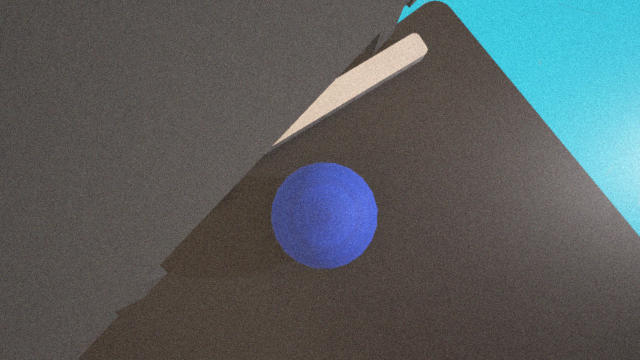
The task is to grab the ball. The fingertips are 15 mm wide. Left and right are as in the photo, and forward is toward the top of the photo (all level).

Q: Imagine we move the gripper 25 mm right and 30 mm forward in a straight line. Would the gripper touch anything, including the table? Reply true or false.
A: false
